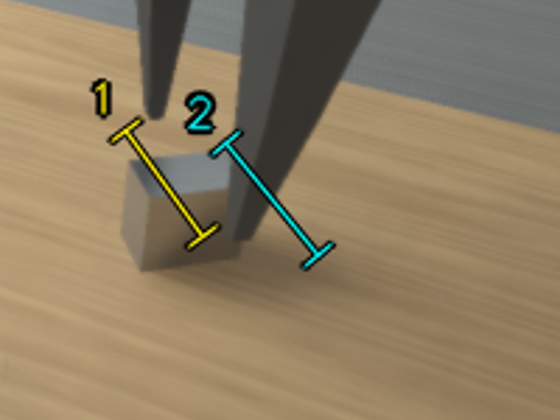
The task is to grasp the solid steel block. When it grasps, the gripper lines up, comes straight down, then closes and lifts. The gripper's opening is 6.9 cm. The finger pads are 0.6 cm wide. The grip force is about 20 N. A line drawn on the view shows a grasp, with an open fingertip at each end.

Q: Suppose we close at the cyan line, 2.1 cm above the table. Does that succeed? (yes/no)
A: no
